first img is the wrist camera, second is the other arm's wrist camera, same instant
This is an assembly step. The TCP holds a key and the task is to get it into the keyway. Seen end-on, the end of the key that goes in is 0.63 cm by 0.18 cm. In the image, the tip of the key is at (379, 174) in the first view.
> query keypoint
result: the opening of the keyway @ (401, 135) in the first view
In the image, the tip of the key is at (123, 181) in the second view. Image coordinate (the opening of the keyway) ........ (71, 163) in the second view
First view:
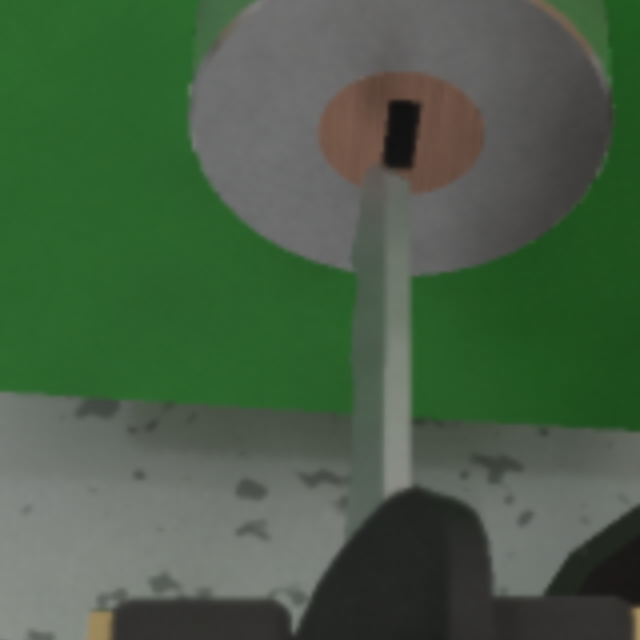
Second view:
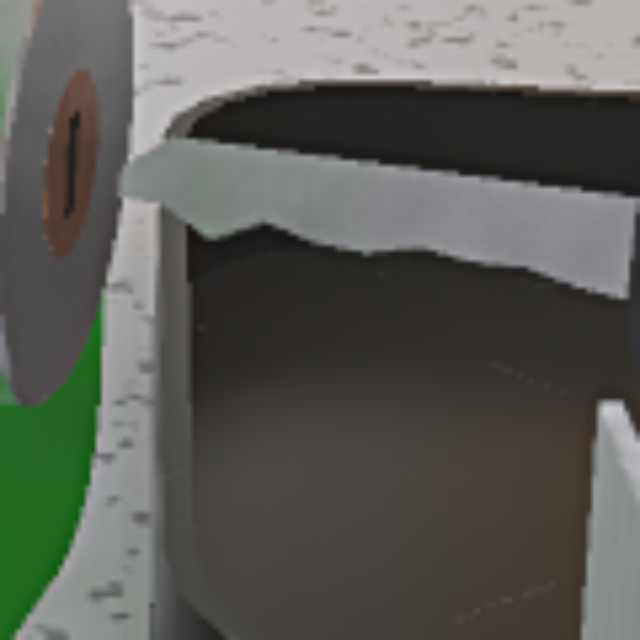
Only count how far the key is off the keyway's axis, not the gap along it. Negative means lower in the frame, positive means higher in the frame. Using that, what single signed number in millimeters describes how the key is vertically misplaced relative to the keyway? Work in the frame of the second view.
-0.7 mm

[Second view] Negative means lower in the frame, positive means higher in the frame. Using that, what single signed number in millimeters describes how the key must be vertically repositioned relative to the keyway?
+0.7 mm

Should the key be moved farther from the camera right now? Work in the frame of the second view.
Yes

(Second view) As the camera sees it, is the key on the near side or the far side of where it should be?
the near side

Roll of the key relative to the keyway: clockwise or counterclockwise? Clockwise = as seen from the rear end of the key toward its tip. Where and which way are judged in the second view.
clockwise
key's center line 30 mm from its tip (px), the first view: (375, 511)
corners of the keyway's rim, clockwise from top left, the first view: (389, 98), (422, 101), (412, 169), (381, 167)
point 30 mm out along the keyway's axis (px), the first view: (399, 462)
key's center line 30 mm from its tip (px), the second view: (598, 246)
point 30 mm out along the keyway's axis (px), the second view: (537, 226)
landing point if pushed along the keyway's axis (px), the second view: (64, 173)
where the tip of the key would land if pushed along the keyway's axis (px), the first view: (379, 135)

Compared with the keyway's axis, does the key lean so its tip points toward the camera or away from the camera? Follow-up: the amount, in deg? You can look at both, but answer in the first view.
0°
